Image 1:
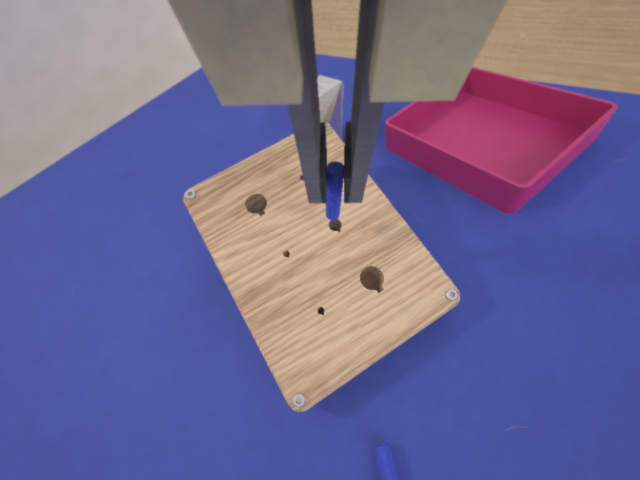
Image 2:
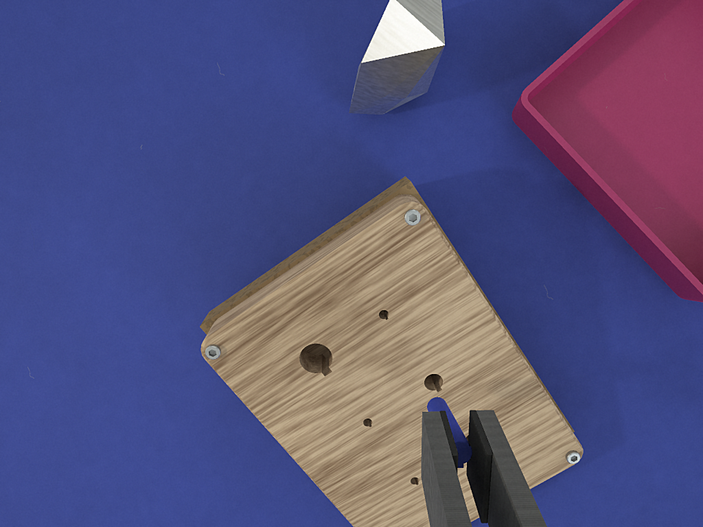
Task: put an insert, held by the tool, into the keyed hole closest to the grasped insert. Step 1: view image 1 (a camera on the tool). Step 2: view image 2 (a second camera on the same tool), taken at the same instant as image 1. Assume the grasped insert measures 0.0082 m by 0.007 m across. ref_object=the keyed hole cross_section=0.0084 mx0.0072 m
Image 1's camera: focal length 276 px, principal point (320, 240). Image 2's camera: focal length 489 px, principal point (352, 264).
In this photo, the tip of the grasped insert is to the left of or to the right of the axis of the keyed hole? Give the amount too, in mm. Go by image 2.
left, 1.8 mm
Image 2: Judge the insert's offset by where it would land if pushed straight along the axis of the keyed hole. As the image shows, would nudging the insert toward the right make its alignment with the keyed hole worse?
No
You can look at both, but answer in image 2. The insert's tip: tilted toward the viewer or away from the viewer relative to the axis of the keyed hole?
away
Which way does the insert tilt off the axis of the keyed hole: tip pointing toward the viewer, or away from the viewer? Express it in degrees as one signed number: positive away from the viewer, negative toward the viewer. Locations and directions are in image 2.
9
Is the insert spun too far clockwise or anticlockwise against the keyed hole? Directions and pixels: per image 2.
clockwise
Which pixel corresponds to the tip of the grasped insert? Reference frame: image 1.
(332, 214)
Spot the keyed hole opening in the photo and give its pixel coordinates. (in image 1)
(335, 224)
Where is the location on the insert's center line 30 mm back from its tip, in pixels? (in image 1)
(335, 172)
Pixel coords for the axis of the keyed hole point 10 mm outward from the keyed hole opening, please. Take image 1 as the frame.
(335, 217)
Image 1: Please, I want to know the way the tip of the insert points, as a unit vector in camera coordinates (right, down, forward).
[0.00, 0.47, 0.88]
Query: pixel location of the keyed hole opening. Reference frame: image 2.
(433, 382)
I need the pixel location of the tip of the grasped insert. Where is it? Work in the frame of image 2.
(436, 406)
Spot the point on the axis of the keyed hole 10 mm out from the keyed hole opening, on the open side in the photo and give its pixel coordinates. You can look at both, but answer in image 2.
(438, 396)
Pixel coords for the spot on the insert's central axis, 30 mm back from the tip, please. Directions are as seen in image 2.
(458, 448)
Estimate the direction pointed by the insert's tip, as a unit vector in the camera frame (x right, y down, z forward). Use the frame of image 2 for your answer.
[-0.04, -0.13, 0.99]
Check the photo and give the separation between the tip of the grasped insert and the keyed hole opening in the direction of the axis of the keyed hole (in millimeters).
15.3 mm
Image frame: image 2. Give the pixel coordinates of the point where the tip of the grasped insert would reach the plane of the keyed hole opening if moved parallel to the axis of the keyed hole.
(429, 383)
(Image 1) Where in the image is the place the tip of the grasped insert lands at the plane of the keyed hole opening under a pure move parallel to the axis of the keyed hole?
(331, 225)
